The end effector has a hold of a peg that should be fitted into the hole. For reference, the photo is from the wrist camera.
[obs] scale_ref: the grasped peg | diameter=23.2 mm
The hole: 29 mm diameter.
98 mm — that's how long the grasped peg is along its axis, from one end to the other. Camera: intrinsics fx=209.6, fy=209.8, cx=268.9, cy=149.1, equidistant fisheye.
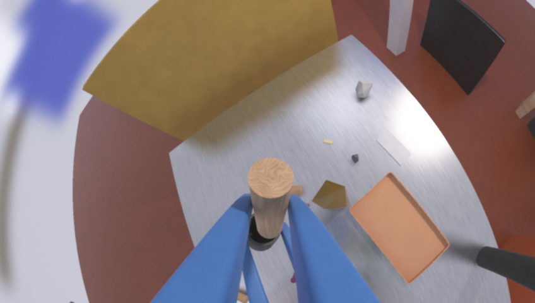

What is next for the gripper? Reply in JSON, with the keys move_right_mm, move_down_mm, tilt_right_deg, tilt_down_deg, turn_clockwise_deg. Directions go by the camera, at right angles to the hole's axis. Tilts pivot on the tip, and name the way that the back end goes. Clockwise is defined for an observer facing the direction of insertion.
{"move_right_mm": -6.0, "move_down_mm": 1.5, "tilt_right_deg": 5, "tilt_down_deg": 1, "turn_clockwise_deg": 0}
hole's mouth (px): (263, 228)
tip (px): (269, 226)
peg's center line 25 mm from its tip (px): (269, 218)
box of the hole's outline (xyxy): [247, 213, 278, 243]
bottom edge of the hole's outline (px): (262, 243)
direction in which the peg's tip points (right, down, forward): [-0.01, 0.58, 0.81]
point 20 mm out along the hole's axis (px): (264, 223)

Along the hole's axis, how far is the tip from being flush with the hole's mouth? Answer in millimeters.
Hard to tell from nearly end-on: roughly 0 to 10 mm. A look from the side would help.
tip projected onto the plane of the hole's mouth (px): (269, 226)
